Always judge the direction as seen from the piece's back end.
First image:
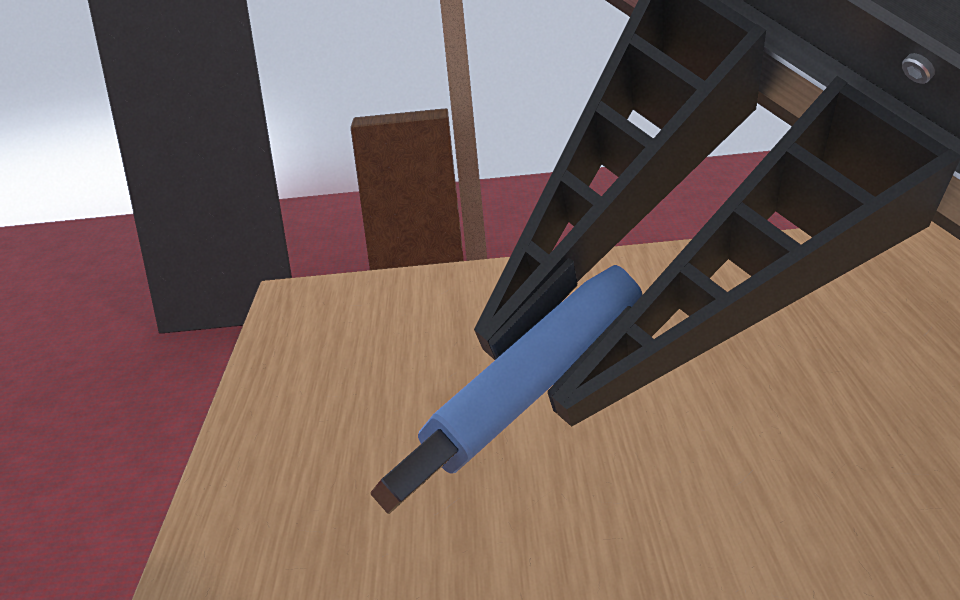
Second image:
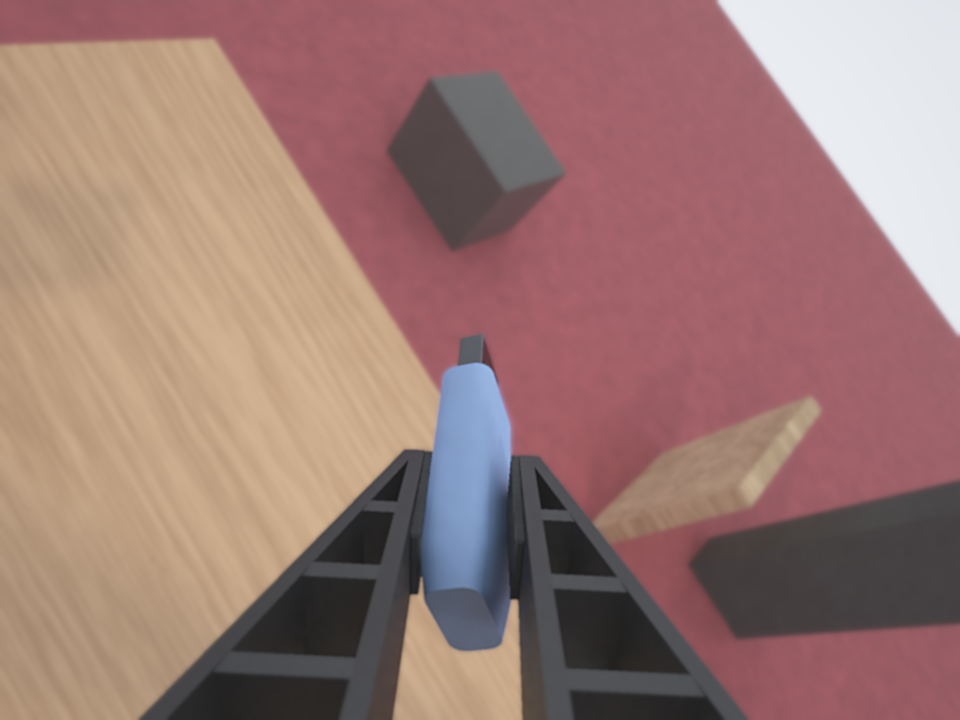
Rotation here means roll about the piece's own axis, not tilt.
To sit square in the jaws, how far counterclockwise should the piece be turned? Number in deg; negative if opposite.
-18
